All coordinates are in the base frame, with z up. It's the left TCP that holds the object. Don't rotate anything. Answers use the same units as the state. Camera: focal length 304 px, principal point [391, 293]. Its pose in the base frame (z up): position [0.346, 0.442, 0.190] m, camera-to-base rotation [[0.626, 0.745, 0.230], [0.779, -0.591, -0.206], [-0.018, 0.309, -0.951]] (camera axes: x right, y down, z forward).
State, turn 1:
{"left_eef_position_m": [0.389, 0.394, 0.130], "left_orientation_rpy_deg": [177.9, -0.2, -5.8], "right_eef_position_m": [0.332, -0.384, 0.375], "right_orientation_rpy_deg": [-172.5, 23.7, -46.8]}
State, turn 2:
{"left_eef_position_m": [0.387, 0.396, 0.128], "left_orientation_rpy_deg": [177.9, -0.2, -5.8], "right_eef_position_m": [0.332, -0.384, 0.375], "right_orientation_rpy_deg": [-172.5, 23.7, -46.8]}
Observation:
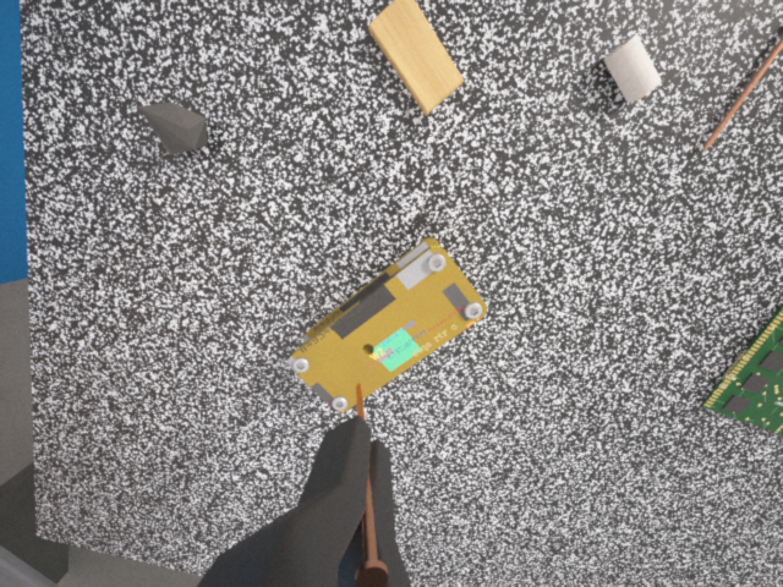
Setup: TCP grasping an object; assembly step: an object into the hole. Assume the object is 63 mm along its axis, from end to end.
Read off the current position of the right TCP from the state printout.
[0.332, -0.384, 0.375]

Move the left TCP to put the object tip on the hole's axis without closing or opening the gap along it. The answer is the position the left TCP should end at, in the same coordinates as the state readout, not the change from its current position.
[0.387, 0.398, 0.128]
